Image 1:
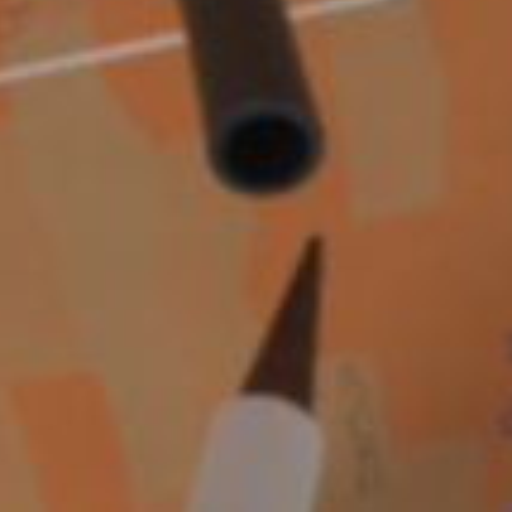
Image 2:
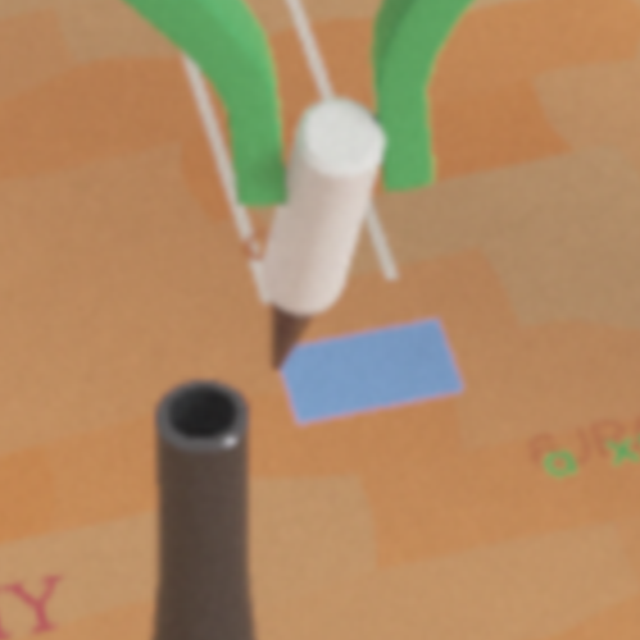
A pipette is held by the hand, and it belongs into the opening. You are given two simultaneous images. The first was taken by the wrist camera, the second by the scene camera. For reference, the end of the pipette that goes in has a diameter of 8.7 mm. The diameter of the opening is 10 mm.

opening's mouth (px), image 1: (266, 150)
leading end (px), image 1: (316, 240)
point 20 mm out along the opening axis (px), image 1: (293, 261)
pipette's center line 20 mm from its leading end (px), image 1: (284, 367)
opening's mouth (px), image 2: (202, 413)
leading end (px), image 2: (277, 365)
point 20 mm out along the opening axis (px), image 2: (201, 314)
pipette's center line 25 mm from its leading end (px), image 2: (298, 289)
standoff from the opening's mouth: 2.9 mm
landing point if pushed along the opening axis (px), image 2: (277, 379)
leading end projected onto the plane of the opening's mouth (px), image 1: (312, 225)

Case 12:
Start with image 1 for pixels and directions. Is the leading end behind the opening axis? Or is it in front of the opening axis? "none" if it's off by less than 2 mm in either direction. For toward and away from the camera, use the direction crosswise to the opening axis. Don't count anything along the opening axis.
behind

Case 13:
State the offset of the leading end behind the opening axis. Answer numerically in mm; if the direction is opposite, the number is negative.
11.8
